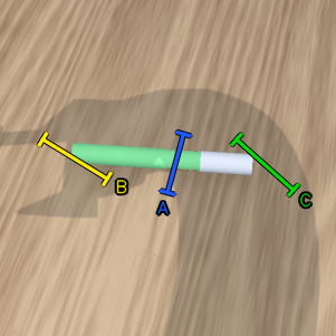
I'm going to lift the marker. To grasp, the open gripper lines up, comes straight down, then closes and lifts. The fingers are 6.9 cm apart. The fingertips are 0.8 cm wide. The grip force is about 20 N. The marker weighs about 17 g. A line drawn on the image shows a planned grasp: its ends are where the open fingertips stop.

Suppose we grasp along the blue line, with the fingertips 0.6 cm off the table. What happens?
It's held firmly, and lifts cleanly.
